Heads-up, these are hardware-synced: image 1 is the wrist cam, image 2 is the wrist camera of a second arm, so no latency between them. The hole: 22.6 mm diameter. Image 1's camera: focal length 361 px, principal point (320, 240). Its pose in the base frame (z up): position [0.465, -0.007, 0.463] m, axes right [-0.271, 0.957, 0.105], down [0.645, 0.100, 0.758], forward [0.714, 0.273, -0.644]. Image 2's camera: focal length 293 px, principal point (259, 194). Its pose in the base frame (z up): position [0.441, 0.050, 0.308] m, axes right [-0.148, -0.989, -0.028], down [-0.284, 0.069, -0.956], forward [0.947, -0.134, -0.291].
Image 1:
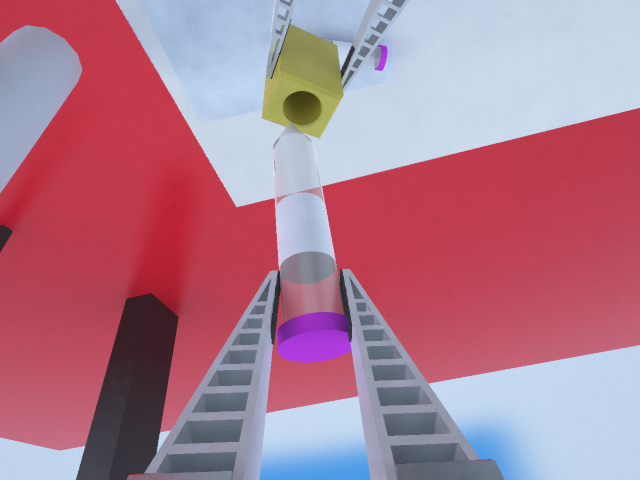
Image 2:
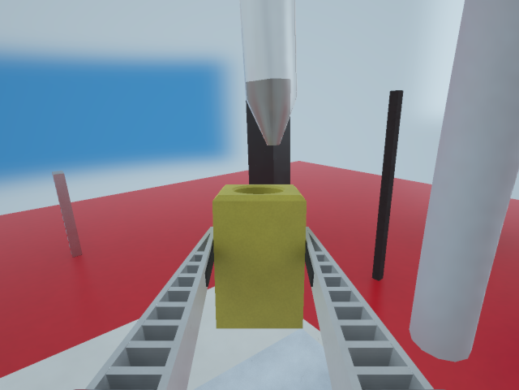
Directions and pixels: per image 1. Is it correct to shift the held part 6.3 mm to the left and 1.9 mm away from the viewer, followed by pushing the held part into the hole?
No. That move goes the wrong way. Swing the held part's tail end 4.8 degrees to the left and 3.3 degrees away from the viewer, pivoting on its tip. Shift the held part 6.3 mm to the right and 1.9 mm away from the viewer. Then slide it straight in.

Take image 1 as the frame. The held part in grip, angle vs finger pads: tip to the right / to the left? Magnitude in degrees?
Left, 4.9 degrees

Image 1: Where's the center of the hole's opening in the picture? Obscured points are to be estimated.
(302, 109)

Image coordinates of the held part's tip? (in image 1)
(290, 128)

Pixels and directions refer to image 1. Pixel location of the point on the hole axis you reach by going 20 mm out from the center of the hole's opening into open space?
(302, 132)

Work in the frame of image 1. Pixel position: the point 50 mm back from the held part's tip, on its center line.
(298, 193)

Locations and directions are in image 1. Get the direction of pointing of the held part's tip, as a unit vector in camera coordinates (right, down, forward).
[-0.12, -0.78, 0.62]

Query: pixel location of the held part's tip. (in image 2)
(273, 144)

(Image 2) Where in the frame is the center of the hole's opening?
(258, 189)

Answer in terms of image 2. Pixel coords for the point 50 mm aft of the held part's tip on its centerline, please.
(267, 17)

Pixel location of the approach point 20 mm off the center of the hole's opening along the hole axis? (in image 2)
(258, 144)

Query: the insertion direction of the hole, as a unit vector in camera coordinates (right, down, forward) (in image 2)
[0.00, 0.98, 0.19]

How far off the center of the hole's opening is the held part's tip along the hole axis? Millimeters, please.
19.7 mm

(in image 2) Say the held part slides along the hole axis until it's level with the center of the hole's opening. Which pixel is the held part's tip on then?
(273, 188)

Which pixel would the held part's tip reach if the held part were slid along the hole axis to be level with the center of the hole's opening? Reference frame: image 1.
(291, 106)

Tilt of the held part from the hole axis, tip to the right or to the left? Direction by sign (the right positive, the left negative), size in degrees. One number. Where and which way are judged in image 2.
3.1

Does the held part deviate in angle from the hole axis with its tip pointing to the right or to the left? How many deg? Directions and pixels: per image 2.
Right, 3.1 degrees

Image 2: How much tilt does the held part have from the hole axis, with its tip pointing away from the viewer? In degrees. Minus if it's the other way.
4.9

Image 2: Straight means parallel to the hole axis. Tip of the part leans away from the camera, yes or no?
Yes
